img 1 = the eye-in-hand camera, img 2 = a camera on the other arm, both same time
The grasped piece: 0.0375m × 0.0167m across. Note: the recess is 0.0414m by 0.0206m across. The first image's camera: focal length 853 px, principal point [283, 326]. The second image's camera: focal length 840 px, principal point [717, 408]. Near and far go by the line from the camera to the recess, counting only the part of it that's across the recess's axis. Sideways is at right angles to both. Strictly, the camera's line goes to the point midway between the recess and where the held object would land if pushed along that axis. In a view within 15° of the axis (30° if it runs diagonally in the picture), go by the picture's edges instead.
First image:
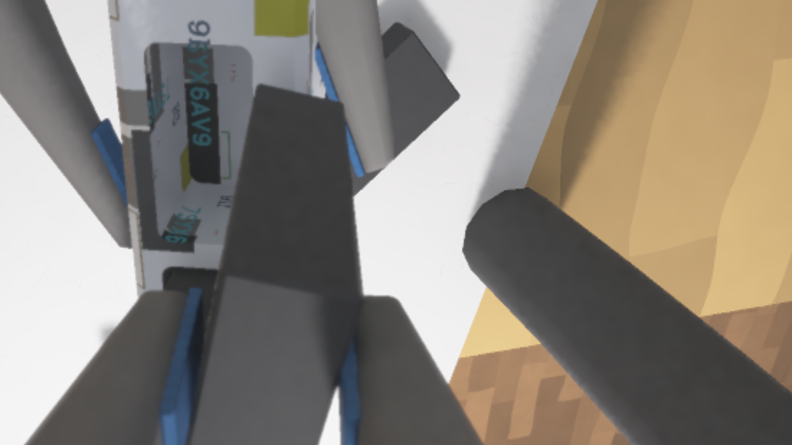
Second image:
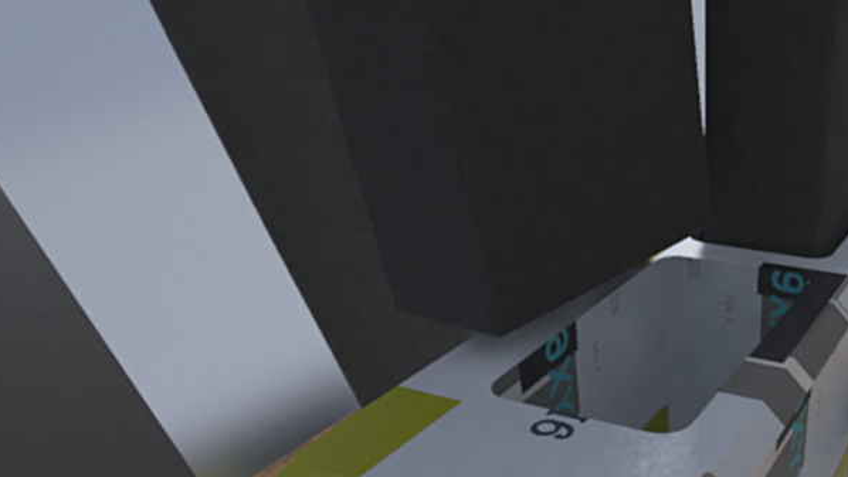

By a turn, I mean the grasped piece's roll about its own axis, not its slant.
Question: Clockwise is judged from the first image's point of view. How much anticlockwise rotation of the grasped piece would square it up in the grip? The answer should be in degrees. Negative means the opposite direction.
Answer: 12
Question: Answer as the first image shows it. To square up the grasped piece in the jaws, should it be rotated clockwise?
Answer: No
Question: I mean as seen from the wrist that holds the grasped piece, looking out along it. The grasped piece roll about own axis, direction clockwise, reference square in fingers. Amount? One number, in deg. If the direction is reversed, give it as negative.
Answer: 12
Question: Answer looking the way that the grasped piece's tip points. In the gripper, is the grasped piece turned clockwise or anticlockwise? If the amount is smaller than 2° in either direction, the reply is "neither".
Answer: Clockwise
